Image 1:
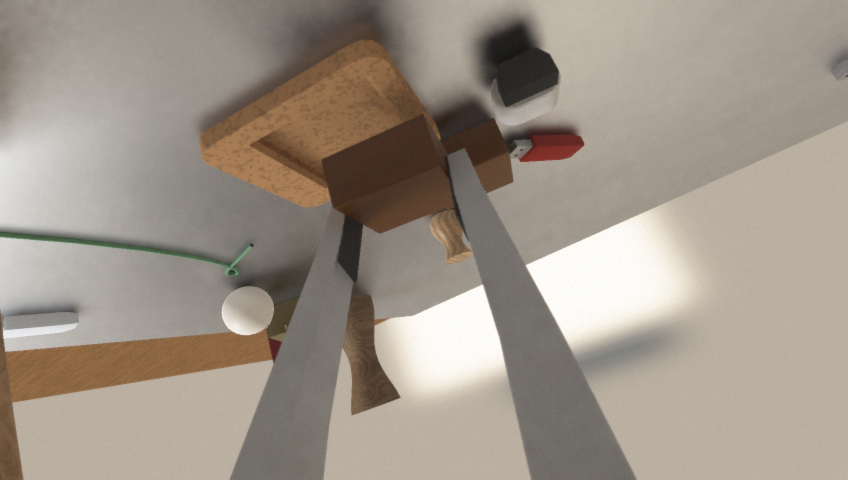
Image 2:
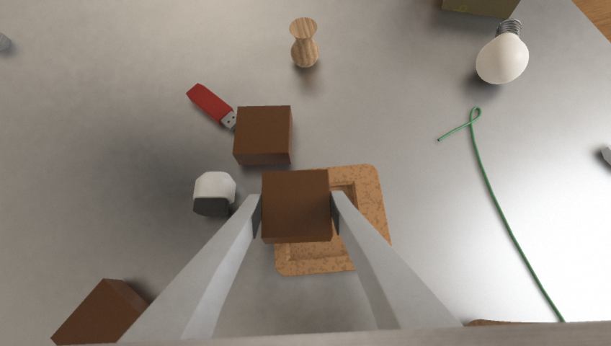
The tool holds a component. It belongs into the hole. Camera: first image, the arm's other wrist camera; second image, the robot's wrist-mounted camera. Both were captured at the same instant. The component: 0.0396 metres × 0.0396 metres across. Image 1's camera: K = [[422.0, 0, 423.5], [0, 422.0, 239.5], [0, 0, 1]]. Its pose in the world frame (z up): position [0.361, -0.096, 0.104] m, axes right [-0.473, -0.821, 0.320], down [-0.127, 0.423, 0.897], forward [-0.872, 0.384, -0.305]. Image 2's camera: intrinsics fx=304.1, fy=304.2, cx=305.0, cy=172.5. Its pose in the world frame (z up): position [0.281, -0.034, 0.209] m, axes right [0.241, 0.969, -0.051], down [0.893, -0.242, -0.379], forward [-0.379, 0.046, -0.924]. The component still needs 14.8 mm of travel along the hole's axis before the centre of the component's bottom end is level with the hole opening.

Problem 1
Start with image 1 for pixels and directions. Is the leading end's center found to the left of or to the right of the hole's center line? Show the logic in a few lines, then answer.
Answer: Leading end at [391, 158], hole at [344, 142]
Gap along the axis ≈ 14.8 mm
Pushed straight in, it lands at [380, 127]
Its miss has a component of 39.3 px right
Scale that way ≈ 2.51 px/mm
Offset = 39.3 / 2.51 = 15.7 mm
Answer: Right
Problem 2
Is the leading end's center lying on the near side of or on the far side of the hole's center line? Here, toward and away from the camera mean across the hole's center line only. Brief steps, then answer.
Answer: Image 1: leading end at [391, 158], hole at [344, 142]
Image 2: leading end at [297, 211], hole at [322, 219]
Let g be the gap along the axis, d the offset away from image 1's camera, and s the offset to the right in image 1
s ≈ 15.7 mm
In image 1 it looks 10.8 mm out along the axis: 0.84 g + 0.55 d - 0.03 s = 10.8
In image 2 it looks 4.7 mm out along the axis: 0.24 g + 0.95 d + 0.21 s = 4.7
Solving: g = 14.9 mm, d = -2.3 mm
Answer: Near side
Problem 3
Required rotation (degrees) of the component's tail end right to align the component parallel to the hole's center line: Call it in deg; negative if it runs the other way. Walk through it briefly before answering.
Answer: Leading end at [391, 158]
20 mm back along its center line: [405, 204]
If it were straight, that would be at [407, 203]
The difference has a component of 2.4 px left
At about 2.68 px/mm, that's 2.4 / 2.68 = 0.9 mm
Its tail end leans asin(0.9 / 20) = 3° that way, so its leading end points right
Answer: 3
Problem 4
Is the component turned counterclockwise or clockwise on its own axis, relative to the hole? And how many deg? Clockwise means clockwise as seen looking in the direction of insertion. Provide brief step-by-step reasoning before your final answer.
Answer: Across its leading end, its midline runs from [348, 177] to [437, 138]
Matched to the hole, that would run from [349, 178] to [436, 137]
So it's rolled about 2° clockwise
Answer: Clockwise, 2 degrees
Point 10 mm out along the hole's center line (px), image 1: [350, 163]
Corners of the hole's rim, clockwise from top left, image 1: [256, 145], [367, 82], [416, 139], [327, 185]
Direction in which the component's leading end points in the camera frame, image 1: [-0.28, -0.92, 0.29]
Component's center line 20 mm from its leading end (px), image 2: [296, 201]
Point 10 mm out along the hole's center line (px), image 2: [321, 215]
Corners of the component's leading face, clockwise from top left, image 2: [266, 183], [325, 181], [329, 240], [266, 243]
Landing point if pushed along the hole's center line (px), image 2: [298, 217]
